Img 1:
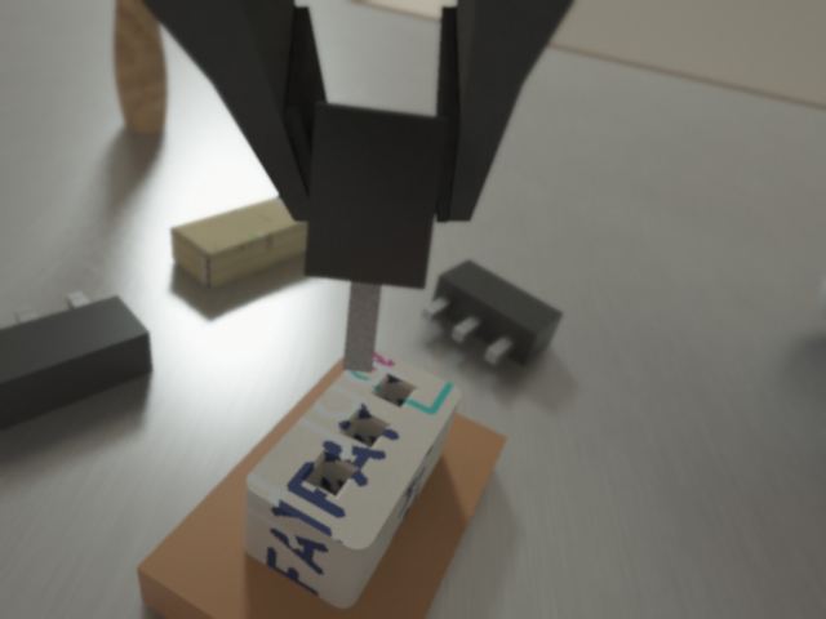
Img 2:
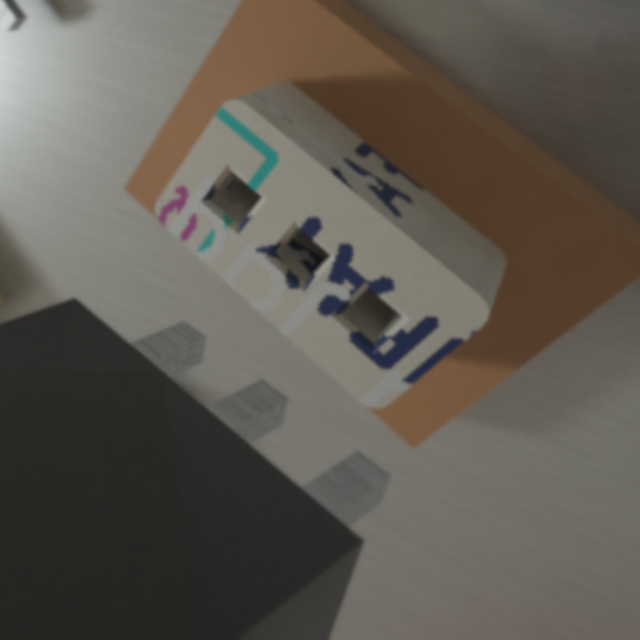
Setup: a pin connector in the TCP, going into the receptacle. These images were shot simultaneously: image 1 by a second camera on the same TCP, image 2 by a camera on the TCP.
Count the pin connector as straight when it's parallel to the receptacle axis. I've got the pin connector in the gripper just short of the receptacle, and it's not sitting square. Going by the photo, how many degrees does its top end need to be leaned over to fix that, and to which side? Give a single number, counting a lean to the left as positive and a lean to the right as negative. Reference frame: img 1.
-4.9°
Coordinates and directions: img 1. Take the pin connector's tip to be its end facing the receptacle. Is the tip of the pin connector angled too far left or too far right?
Too far right
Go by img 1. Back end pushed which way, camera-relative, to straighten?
Toward the camera.
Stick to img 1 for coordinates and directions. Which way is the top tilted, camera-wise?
Away from the camera.
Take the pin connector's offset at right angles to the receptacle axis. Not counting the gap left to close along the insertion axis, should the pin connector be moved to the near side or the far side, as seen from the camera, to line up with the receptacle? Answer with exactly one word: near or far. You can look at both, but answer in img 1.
far
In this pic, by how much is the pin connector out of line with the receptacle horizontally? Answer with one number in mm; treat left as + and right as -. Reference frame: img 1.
+3.2 mm
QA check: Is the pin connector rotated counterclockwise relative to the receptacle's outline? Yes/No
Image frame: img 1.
Yes
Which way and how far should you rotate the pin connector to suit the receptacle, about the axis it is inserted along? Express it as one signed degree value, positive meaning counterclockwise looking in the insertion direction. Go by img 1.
-23.7°
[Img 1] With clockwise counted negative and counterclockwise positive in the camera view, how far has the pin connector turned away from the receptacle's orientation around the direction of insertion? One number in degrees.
+23.7°
